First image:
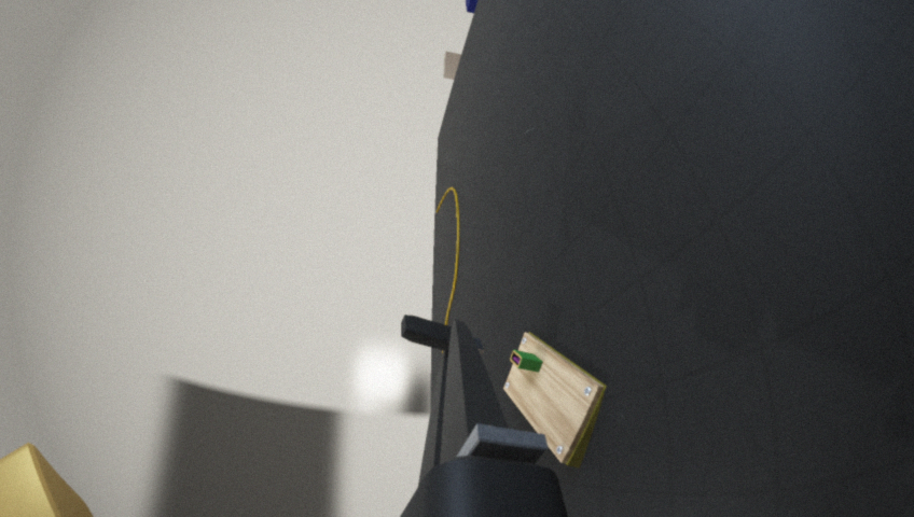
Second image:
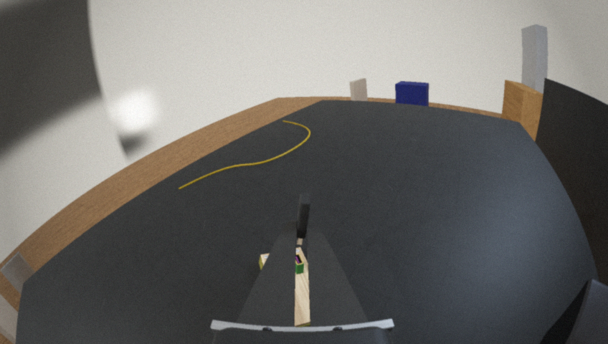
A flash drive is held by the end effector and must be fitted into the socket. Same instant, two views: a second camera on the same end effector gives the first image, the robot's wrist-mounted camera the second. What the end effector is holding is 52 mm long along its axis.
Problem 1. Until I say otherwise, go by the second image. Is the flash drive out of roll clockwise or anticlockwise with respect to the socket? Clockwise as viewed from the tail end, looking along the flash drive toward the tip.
clockwise
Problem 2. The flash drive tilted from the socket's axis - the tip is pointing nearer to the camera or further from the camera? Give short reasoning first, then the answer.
If it were straight, the flash drive would be seen about 46° from end-on
It's seen about 42° from end-on
Its tail end leans 46 - 42 = 4° nearer to the camera, so its tip points further from the camera
Answer: further
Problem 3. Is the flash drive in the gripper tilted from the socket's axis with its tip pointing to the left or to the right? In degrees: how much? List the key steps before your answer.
Tip at (299, 240)
50 mm back along its center line: (305, 200)
If it were straight, that would be at (300, 197)
The difference has a component of 4.3 px to the right
At about 1.18 px/mm, that's 4.3 / 1.18 = 3.6 mm
Its tail end leans asin(3.6 / 50) = 4° that way, so its tip points to the left
Answer: left, 4 degrees
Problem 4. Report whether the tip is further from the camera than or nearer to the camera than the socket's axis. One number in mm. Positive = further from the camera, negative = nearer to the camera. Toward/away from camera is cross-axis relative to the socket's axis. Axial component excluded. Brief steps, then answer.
The second image: tip at (299, 240), socket at (298, 259)
The first image: tip at (480, 347), socket at (515, 358)
Let g be the gap along the axis, d the offset away from the second image's camera, and s the offset to the right in the second image
s ≈ 1.0 mm
In the second image it looks 18.9 mm out along the axis: 0.66 g + 0.75 d = 18.9
In the first image it looks 23.4 mm out along the axis: 0.89 g + 0.38 d - 0.27 s = 23.4
Solving: g = 25.4 mm, d = 2.9 mm
Answer: 2.9
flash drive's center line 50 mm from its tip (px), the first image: (406, 326)
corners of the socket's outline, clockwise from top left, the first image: (513, 351), (520, 358), (518, 366), (510, 358)
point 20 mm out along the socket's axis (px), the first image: (488, 352)
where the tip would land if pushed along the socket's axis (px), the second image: (299, 257)
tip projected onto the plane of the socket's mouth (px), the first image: (515, 354)
